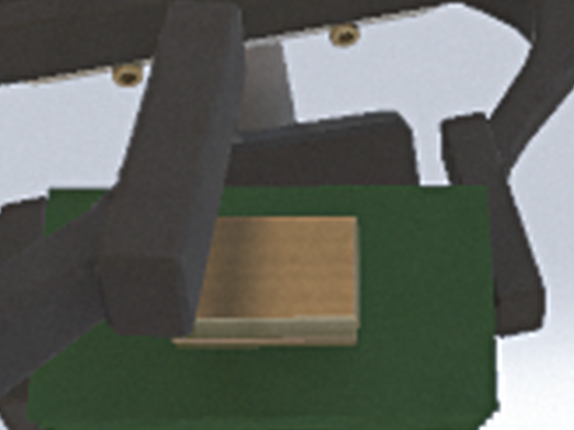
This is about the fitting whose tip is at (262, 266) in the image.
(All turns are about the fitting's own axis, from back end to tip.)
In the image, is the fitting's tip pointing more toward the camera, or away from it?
toward

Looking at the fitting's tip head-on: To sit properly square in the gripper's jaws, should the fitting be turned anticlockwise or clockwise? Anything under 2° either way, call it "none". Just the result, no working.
anticlockwise

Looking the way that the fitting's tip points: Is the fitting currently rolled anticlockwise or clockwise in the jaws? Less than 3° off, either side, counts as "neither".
anticlockwise
